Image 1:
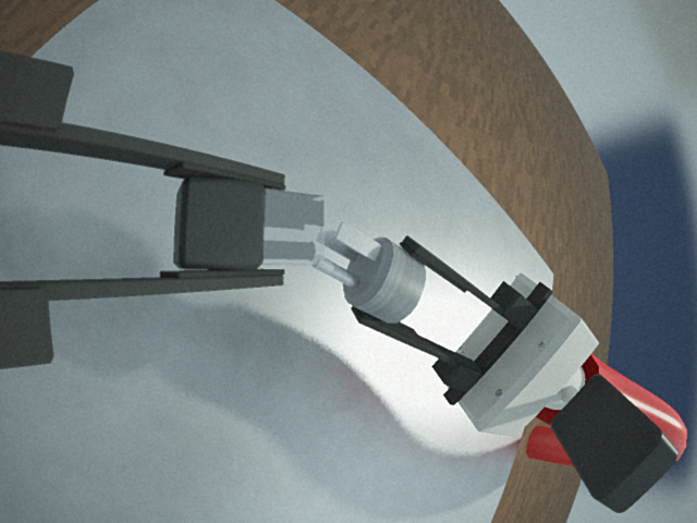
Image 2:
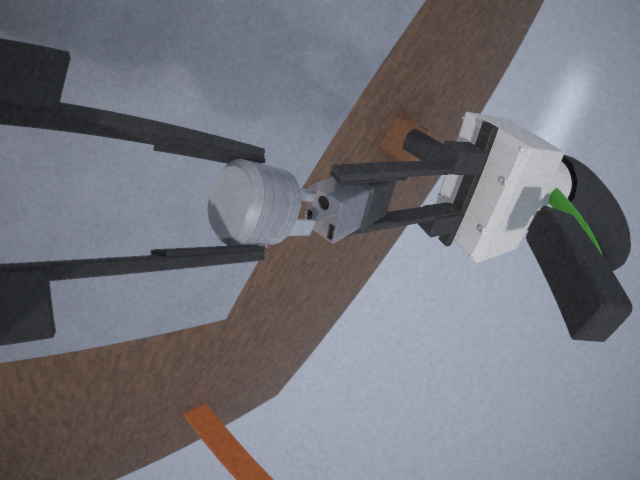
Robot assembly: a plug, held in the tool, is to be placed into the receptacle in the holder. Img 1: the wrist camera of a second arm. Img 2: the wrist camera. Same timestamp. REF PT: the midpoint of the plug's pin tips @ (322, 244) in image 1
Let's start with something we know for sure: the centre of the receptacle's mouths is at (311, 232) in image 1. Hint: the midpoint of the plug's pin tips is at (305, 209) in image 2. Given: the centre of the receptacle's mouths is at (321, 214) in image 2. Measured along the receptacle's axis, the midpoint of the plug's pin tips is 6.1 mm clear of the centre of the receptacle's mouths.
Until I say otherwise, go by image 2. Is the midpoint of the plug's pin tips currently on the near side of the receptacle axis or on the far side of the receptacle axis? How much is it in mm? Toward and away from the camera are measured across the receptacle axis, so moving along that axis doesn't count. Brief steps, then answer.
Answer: Image 2: tip at (305, 209), receptacle at (321, 214)
Image 1: tip at (322, 244), receptacle at (311, 232)
Let g be the gap along the axis, d the offset away from image 2's camera, and s the offset downward in image 2
s ≈ -4.9 mm
In image 2 it looks 4.7 mm out along the axis: 0.75 g + 0.66 d + 0.02 s = 4.7
In image 1 it looks 3.9 mm out along the axis: 0.89 g - 0.35 d + 0.29 s = 3.9
Solving: g = 6.1 mm, d = 0.3 mm
Answer: far side, 0.3 mm
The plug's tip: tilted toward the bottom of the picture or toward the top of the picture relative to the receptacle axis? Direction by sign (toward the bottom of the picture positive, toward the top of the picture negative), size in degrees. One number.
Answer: +17
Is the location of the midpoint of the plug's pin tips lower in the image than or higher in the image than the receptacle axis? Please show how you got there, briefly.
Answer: Tip at (305, 209), receptacle at (321, 214)
Gap along the axis ≈ 6.1 mm
Pushed straight in, it lands at (315, 204)
Its miss has a component of 11.8 px toward the top of the picture
Scale that way ≈ 2.39 px/mm
Offset = 11.8 / 2.39 = 4.9 mm
Answer: higher
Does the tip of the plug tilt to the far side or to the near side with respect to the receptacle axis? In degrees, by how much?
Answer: far side, 19°
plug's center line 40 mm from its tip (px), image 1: (403, 291)
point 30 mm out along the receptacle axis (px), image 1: (385, 237)
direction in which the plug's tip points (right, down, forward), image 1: [-0.75, -0.44, -0.49]
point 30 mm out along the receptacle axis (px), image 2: (265, 242)
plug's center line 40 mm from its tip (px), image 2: (229, 202)
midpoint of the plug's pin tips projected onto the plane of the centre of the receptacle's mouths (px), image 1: (305, 243)
